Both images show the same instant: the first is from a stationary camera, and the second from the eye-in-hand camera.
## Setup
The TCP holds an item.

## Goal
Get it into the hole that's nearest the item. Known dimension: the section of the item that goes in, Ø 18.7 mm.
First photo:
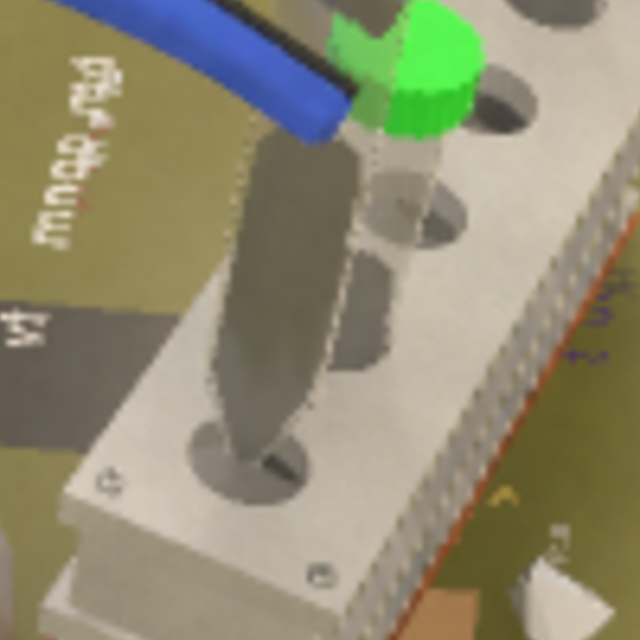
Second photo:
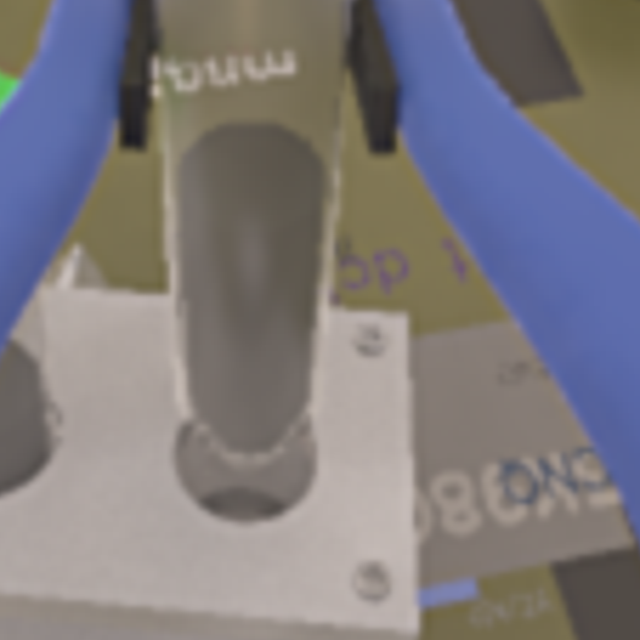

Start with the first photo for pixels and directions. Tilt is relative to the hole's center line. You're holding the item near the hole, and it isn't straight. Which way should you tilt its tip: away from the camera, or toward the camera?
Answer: away
